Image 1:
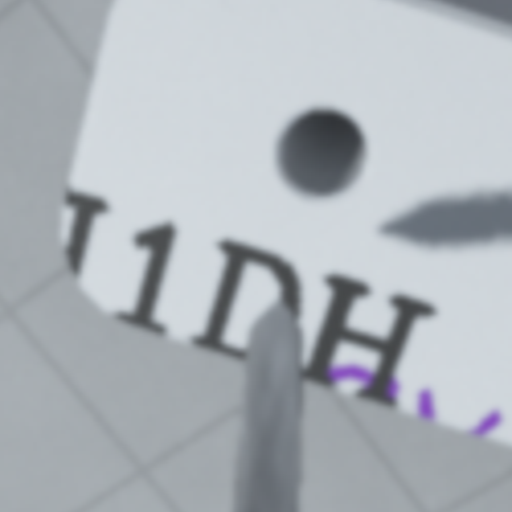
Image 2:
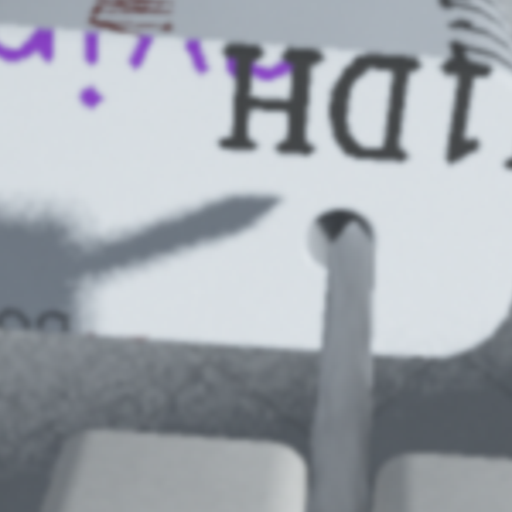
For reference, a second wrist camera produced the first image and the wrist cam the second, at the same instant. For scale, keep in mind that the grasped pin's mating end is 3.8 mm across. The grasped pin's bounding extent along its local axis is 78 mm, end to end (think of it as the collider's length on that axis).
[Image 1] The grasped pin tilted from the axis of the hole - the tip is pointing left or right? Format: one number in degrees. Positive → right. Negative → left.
-4
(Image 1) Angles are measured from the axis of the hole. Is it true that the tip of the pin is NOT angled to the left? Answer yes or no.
no
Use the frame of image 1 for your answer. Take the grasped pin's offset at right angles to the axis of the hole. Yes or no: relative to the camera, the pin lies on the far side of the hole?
Yes
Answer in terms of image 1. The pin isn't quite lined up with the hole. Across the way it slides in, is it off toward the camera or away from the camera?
away
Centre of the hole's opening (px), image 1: (323, 154)
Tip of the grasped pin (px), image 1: (278, 302)
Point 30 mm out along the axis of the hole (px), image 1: (290, 327)
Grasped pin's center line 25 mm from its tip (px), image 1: (267, 484)
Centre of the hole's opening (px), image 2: (339, 242)
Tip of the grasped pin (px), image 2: (354, 225)
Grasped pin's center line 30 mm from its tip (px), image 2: (342, 417)
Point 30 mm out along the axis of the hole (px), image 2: (349, 418)
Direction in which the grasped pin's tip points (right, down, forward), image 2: [0.07, -0.62, 0.78]
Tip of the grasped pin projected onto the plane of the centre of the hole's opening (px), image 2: (349, 171)
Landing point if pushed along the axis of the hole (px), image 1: (290, 243)
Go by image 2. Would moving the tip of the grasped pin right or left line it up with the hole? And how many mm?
Left, 1.4 mm
